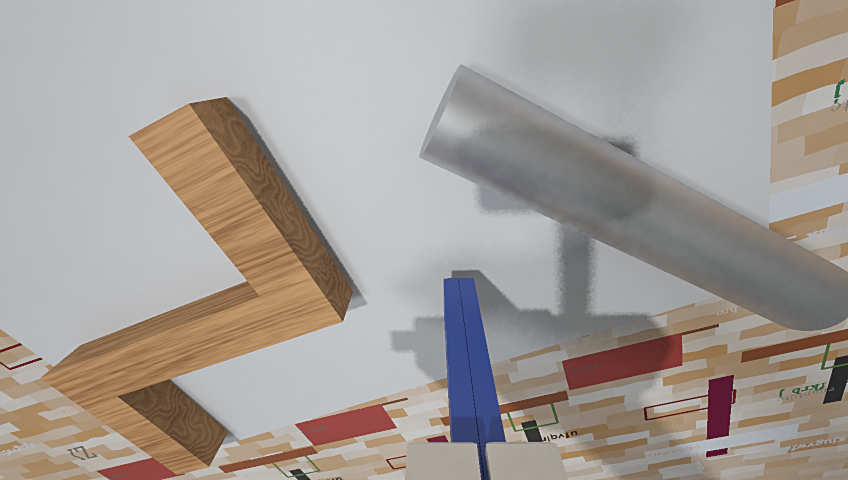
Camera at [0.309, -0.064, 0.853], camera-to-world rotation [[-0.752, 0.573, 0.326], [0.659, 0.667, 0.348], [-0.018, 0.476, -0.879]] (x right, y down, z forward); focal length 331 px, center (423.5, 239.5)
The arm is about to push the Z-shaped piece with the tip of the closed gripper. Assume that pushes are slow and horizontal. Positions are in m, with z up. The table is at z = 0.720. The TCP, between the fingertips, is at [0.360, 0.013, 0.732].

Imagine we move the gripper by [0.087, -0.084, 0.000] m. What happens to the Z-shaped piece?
It slides, and turns counterclockwise by about 15° (seen from above).

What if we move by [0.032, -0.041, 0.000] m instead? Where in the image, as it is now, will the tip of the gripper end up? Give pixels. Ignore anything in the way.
[342, 271]

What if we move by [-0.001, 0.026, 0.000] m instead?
[492, 322]

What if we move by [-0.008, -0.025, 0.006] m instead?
[436, 249]

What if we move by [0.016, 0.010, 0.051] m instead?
[448, 424]

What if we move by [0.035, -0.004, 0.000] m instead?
[395, 322]
